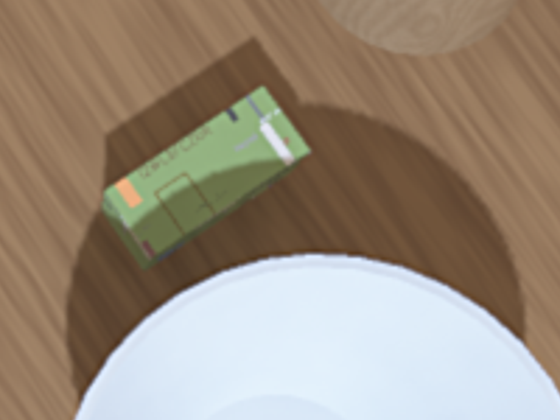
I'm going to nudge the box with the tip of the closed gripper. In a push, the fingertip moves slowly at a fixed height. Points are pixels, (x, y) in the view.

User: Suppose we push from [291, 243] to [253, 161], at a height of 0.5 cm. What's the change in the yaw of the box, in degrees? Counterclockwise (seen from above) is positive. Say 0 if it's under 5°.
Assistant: 22
